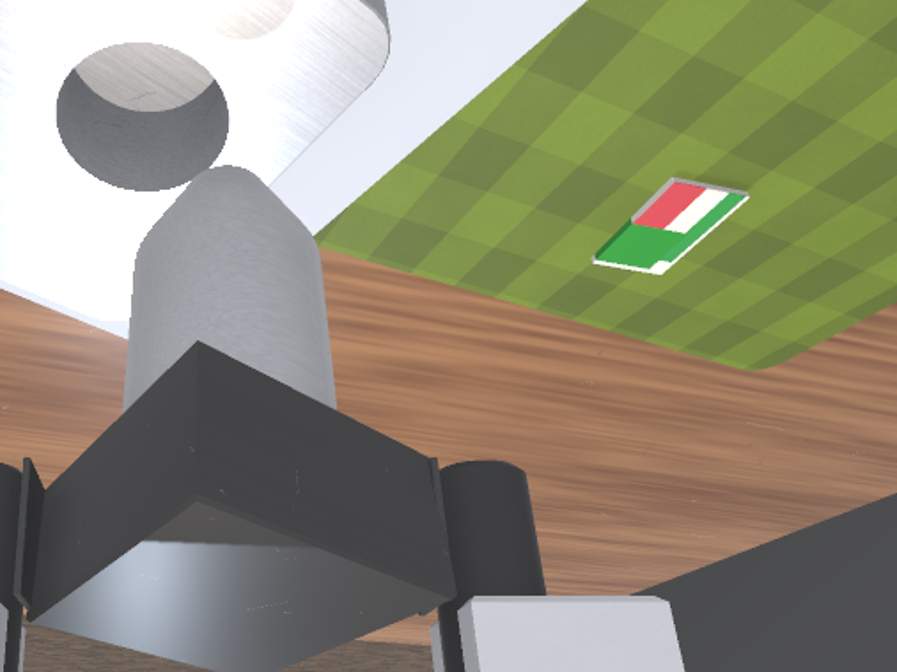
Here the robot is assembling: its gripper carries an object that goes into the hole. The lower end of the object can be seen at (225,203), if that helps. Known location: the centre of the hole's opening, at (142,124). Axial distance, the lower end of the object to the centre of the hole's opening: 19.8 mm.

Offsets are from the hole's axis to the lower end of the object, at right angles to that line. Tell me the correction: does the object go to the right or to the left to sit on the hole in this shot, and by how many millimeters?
To the left, 15 millimeters
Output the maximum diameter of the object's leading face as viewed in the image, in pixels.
86 px
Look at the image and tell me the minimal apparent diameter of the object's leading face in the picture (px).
73 px
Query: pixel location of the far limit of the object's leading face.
(223,238)
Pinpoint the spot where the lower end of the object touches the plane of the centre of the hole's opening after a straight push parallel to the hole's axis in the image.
(223,124)
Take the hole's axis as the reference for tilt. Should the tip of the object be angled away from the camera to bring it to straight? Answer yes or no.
no
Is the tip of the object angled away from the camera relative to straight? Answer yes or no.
yes
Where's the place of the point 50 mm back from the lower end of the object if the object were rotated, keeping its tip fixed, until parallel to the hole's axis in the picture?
(231,452)
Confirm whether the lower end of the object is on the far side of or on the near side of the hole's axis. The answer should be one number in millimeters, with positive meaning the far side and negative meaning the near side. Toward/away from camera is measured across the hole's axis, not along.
0
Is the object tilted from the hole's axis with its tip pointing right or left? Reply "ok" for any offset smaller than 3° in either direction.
ok
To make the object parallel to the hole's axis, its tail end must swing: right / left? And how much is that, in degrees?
right, 1°
